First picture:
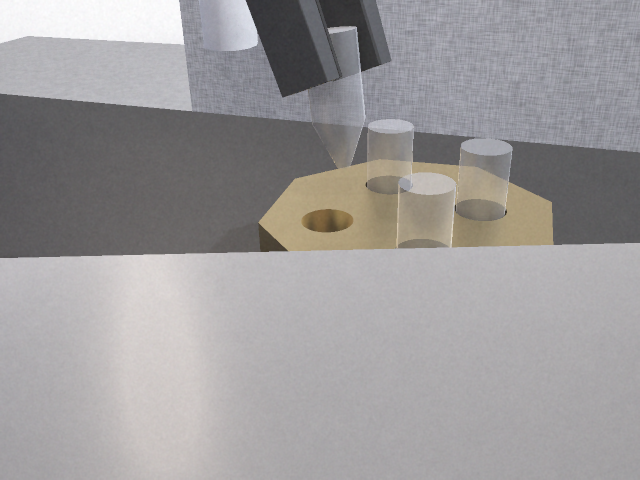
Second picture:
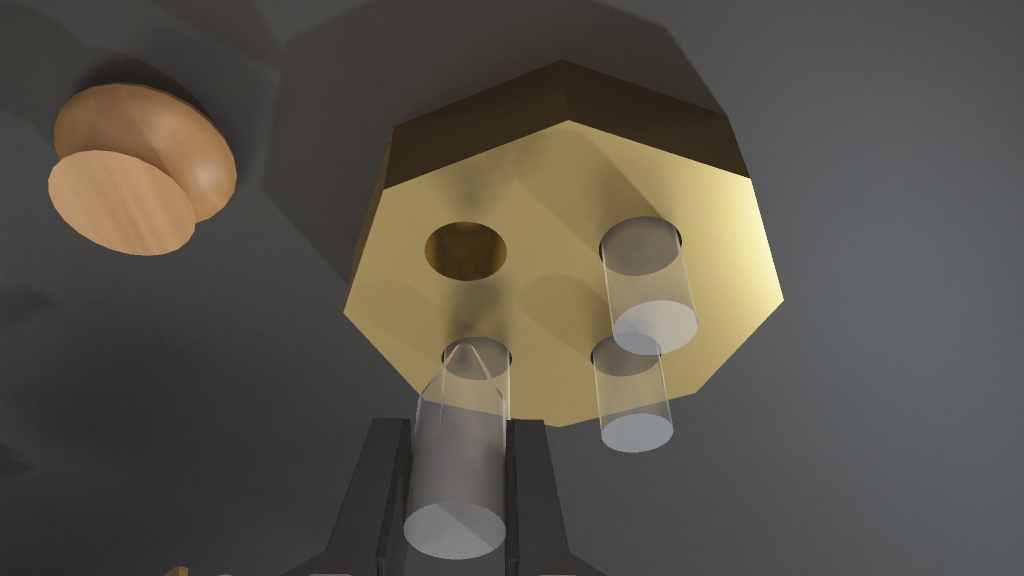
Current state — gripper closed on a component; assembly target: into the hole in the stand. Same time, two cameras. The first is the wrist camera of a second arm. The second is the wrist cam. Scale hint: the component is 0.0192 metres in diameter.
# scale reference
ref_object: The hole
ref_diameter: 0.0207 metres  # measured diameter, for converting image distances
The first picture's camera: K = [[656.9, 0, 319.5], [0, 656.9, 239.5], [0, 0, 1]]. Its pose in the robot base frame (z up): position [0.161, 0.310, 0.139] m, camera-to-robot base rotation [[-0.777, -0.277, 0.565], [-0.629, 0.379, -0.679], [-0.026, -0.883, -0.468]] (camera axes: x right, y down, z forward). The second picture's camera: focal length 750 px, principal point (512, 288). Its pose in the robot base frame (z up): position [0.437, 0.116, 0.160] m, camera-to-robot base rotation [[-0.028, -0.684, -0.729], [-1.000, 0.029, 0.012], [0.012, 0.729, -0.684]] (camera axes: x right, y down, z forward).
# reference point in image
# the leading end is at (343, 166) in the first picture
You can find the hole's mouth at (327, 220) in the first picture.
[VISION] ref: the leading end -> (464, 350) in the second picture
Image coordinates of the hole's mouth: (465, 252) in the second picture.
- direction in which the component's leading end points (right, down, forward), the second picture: [-0.01, -0.64, 0.77]
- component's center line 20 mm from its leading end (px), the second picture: (461, 415)
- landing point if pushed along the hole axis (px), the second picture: (467, 276)
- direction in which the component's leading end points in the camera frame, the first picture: [0.12, 0.91, 0.39]
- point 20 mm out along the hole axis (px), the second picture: (463, 312)

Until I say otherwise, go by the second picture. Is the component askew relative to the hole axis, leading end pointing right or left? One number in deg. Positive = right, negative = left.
1

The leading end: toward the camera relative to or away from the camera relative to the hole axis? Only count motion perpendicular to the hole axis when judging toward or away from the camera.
away

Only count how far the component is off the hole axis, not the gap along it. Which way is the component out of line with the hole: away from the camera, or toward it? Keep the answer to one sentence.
It is out of line away from the camera.
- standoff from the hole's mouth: 24.5 mm
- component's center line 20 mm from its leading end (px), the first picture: (337, 113)
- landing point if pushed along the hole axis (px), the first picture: (344, 226)
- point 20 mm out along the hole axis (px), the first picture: (326, 172)

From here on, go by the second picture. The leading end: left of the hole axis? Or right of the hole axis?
right

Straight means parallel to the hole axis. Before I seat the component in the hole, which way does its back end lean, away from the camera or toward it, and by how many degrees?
Toward the camera, by 7 degrees.

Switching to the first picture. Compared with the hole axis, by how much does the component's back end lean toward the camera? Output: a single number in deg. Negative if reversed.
-5

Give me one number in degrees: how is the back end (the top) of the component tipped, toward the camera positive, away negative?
-5°
